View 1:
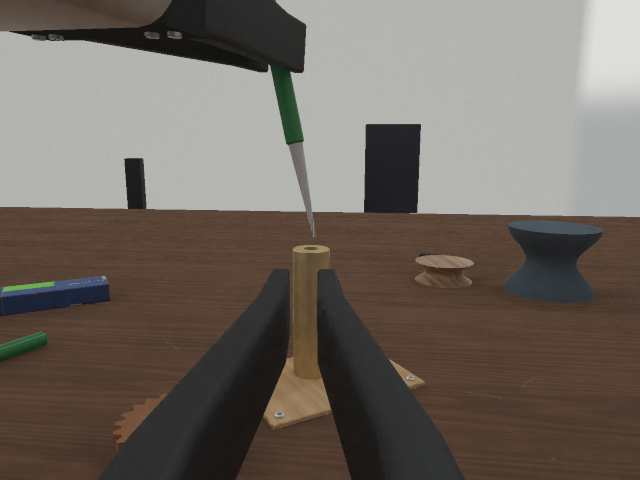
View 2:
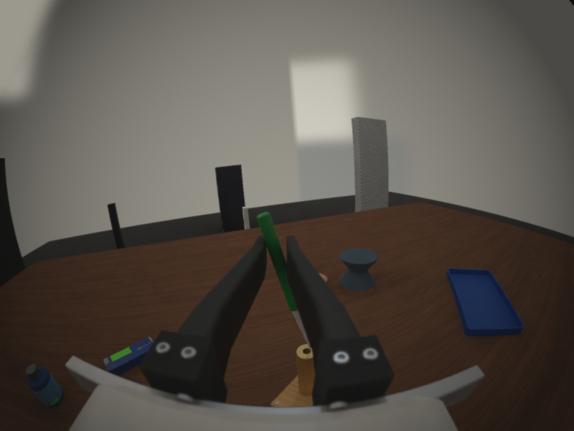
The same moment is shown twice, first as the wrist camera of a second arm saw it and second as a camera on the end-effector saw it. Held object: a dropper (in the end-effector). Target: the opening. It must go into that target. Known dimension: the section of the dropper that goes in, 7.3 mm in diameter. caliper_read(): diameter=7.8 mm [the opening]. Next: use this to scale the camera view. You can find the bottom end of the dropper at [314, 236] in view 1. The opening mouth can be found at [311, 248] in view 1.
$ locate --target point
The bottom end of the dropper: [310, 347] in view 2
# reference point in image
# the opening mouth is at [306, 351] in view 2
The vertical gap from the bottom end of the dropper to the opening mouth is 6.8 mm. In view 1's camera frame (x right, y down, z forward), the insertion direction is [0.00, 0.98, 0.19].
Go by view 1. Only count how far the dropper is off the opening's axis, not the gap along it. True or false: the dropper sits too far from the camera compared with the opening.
False
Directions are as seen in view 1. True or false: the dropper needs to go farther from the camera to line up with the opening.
True
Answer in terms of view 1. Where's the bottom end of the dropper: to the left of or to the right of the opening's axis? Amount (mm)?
1.6 mm right
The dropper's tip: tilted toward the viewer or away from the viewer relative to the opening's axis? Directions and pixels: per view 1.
Toward
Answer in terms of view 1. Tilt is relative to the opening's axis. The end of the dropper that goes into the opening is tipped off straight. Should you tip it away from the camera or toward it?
away
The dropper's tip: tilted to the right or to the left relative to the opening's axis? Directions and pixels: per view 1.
Right
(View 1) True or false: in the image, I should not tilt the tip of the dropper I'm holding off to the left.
False
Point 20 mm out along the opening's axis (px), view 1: [311, 210]
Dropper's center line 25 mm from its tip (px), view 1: [304, 188]
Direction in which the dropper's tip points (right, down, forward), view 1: [0.20, 0.98, 0.08]
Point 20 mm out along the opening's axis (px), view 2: [306, 336]
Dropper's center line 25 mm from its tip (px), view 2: [302, 328]
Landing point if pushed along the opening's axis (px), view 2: [310, 352]
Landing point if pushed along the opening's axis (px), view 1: [314, 249]
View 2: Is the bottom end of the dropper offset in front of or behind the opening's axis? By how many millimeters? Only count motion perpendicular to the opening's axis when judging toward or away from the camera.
1.9 mm in front
